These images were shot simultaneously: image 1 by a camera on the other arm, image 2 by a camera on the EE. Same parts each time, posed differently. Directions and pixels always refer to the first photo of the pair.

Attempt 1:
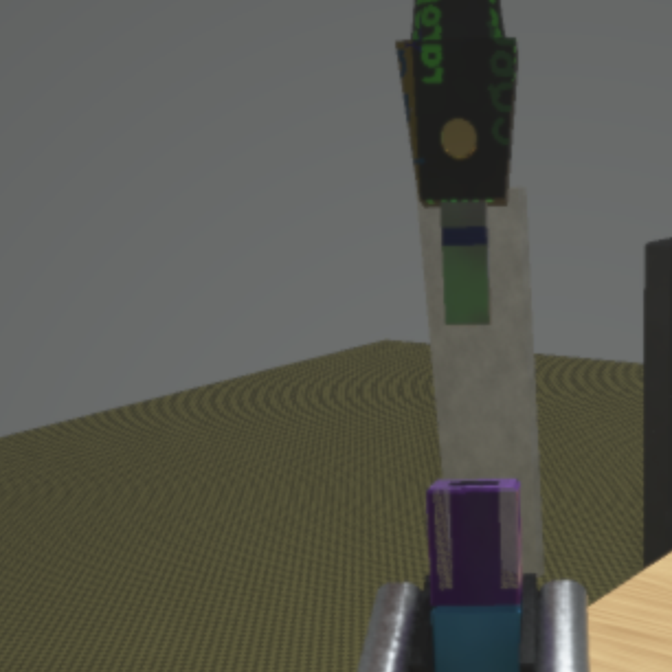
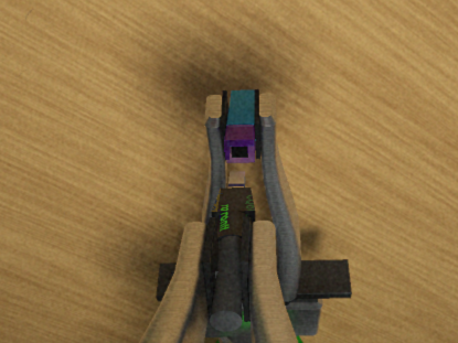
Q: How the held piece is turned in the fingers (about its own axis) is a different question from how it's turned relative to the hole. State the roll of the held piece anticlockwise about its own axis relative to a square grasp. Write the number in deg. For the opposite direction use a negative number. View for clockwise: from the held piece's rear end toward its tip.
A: 0

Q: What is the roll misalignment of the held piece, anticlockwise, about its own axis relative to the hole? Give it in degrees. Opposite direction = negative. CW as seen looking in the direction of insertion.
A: 0

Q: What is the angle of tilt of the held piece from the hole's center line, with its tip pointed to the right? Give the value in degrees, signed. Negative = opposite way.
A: 0

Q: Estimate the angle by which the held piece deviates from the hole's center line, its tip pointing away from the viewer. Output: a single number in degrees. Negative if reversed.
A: 0

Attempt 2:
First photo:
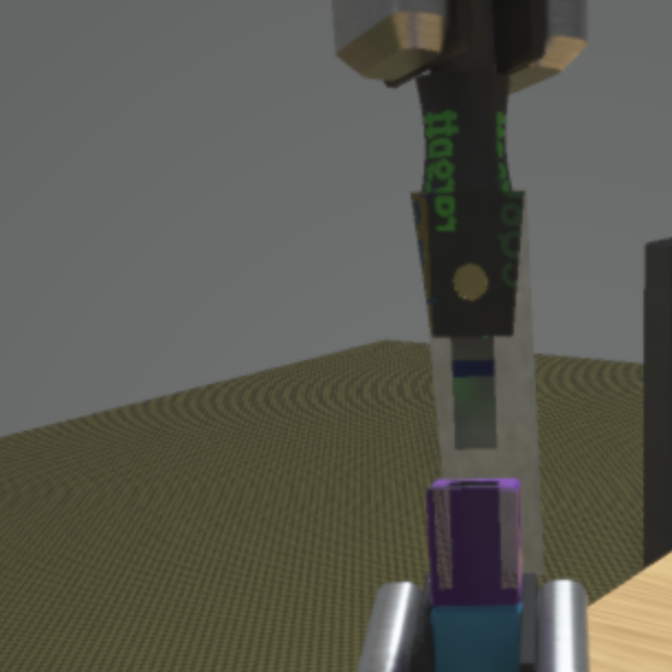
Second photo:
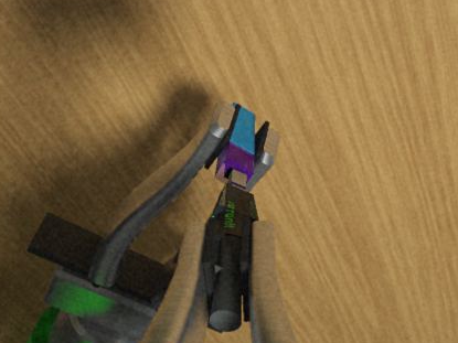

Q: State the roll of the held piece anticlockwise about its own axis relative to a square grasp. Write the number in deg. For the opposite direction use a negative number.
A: -28

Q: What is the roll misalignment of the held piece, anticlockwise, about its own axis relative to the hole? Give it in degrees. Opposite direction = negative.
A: 5

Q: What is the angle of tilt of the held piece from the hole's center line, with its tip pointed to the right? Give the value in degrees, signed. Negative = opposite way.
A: 0

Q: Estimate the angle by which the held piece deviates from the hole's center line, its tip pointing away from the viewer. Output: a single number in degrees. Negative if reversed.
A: 0

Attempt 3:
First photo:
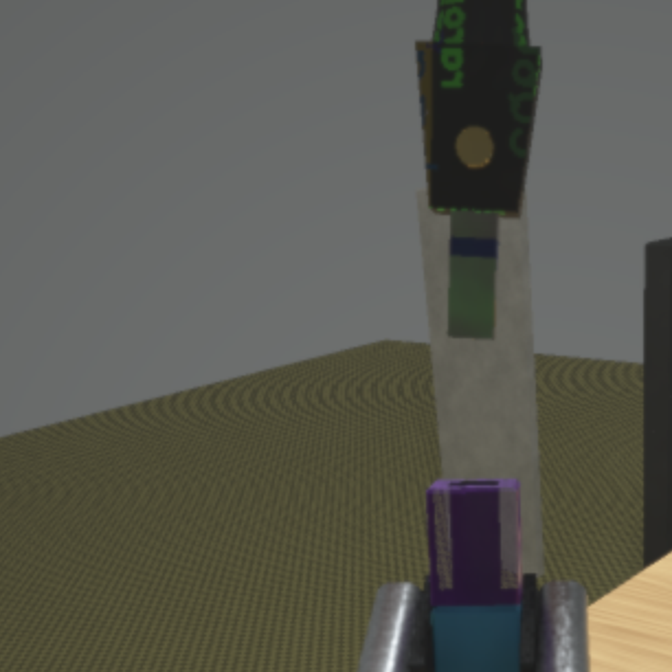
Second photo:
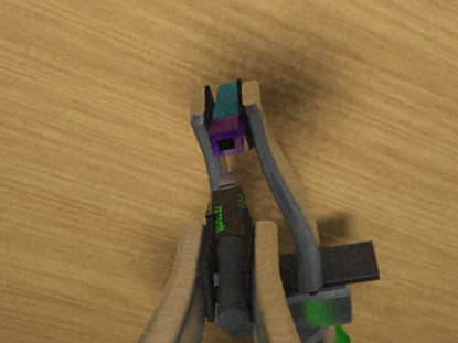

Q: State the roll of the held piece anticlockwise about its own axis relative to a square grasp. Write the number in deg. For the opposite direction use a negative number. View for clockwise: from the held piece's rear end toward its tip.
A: 9

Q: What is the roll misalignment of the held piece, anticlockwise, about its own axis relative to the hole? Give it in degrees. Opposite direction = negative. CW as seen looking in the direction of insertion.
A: -1

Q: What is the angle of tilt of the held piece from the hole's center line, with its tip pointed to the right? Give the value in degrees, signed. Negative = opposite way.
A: -4

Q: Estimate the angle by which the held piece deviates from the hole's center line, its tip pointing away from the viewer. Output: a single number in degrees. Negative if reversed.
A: 1

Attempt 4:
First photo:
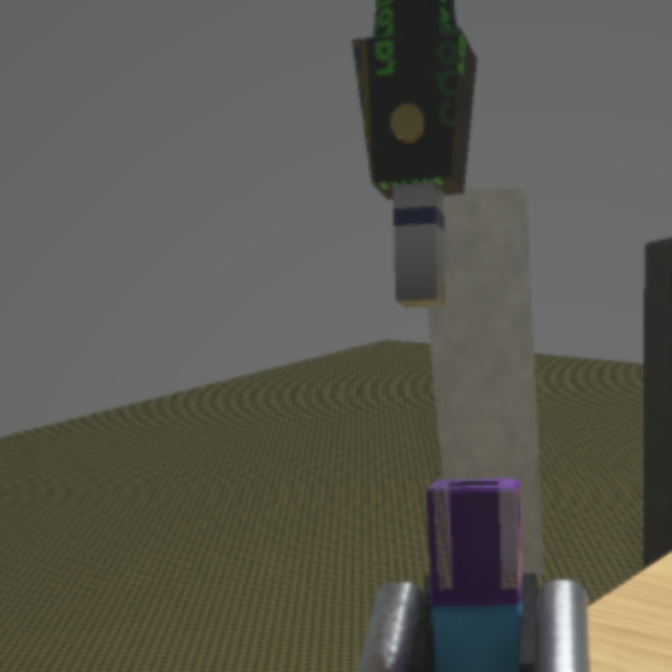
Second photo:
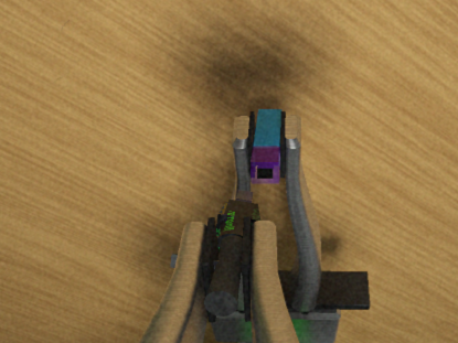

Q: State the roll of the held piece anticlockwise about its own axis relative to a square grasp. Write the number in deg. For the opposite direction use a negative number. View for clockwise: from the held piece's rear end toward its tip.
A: -10

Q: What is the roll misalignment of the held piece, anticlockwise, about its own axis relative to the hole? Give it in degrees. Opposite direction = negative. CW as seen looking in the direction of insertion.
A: -10

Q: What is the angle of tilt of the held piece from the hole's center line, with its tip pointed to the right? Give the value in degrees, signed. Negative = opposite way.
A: -1

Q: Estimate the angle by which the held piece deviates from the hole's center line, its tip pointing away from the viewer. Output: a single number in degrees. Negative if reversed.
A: -10

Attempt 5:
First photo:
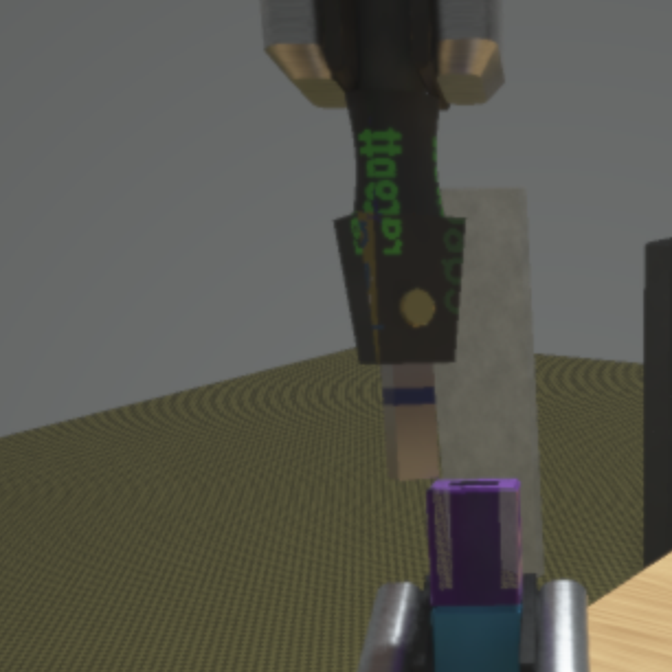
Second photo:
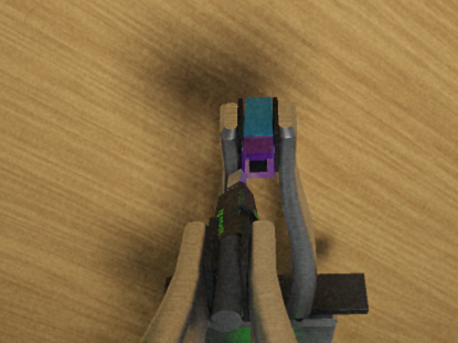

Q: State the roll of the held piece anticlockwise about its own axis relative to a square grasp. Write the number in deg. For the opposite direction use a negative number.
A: 32

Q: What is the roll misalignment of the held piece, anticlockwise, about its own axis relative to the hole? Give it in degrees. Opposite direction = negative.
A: 32

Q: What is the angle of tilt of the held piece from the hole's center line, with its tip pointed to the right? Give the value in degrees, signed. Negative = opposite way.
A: 0

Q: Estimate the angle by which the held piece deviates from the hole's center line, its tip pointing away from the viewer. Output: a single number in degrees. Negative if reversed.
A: 0

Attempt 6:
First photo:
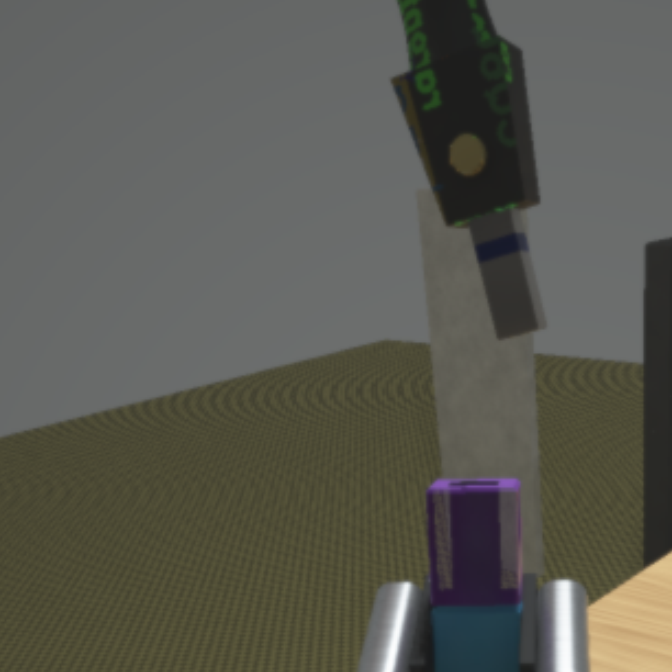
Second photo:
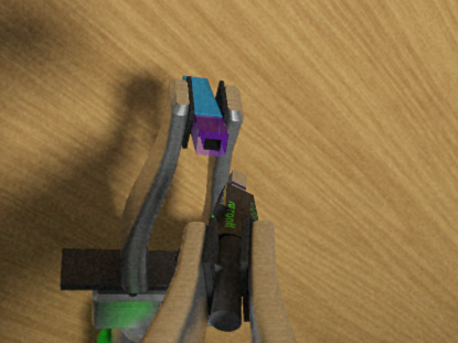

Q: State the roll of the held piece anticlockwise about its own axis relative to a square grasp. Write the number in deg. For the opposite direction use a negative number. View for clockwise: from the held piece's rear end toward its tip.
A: -30

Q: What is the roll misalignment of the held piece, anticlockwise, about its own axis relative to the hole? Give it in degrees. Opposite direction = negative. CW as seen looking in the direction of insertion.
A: -17

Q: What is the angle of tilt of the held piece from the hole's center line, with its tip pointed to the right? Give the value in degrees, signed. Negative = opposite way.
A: 13

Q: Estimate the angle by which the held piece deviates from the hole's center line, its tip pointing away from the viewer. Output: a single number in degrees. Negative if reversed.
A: -1
